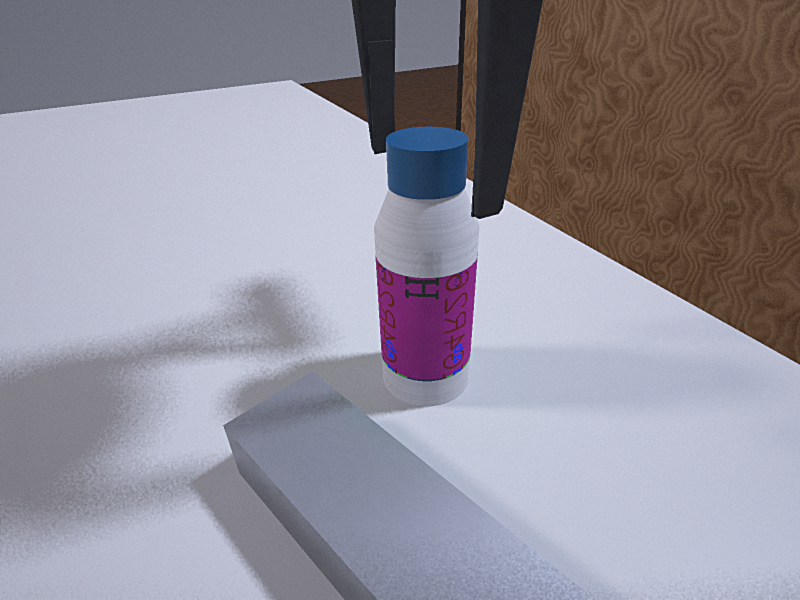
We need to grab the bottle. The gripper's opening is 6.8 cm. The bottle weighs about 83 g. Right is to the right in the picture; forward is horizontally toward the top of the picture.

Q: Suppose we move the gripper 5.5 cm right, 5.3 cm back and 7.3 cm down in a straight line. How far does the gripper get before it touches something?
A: About 2.2 cm
